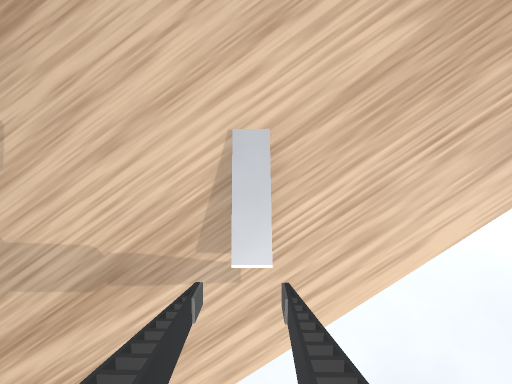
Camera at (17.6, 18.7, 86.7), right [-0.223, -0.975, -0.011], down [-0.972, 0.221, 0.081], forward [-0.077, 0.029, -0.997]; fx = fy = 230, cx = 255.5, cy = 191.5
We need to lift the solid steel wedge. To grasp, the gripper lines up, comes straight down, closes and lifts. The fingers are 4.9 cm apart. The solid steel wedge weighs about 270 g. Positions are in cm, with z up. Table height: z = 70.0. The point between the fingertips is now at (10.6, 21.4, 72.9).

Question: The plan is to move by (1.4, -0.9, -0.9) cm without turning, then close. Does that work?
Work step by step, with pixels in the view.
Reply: Open fingertips: (215, 263) and (289, 264)
Their height above the table: 2.0 cm
Way in: clear.
The fingers overlap it by 0.6 cm from their tips.
Width at the pads: 2.5 cm
Once gripped, the pads press on it head-on.
Weight: about 270 g
Center of mass: (251, 211), 3.1 cm horizontally from the middle of where it's gripped
The pads can hold that.
Answer: Yes.

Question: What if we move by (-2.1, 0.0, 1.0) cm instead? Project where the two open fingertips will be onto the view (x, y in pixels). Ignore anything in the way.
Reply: (207, 334) and (290, 335)

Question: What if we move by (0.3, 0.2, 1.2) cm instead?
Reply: (193, 298) and (278, 299)

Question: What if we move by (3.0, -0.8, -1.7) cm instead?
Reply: (210, 236) and (281, 237)

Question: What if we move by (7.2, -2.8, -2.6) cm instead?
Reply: (225, 171) and (294, 172)

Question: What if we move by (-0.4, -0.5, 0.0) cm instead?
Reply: (212, 296) and (290, 297)
